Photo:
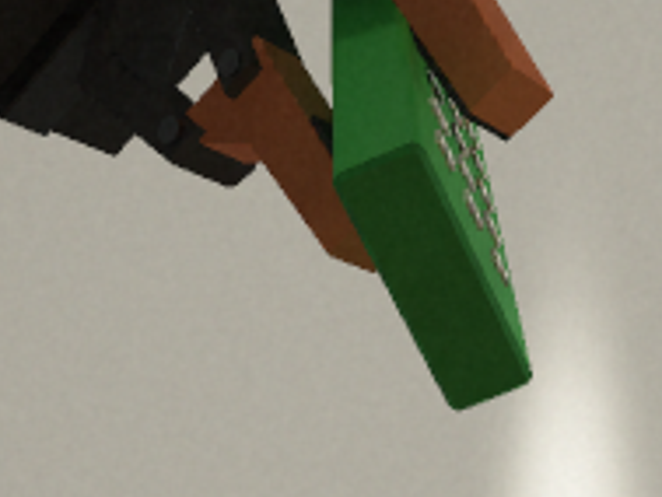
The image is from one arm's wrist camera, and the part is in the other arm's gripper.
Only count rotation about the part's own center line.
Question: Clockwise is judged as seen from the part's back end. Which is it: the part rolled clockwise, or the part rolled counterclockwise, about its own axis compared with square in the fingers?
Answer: counterclockwise

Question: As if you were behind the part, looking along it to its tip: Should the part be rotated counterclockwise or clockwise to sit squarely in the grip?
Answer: clockwise

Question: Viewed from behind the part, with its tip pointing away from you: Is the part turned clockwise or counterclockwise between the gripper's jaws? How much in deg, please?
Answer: 23° counterclockwise
